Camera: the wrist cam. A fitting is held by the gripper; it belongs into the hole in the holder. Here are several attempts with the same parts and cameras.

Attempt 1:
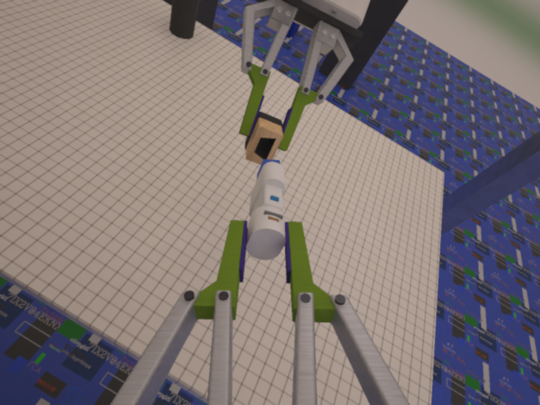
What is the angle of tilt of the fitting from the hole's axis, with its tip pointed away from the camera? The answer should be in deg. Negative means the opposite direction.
-4

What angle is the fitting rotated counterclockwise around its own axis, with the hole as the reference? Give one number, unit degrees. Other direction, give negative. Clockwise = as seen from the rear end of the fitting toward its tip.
2

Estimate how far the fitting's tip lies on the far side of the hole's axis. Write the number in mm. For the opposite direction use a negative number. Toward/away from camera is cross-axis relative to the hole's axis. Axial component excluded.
5.9

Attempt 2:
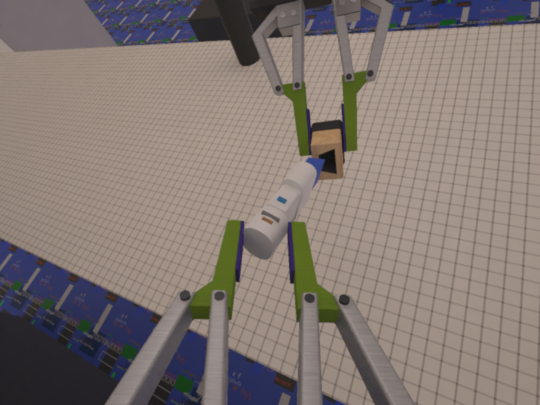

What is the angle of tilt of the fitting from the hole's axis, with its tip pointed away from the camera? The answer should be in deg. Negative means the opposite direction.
-3

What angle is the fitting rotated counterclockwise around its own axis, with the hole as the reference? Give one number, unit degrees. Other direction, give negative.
-22

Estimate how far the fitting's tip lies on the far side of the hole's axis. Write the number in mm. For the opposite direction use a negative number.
-1.8
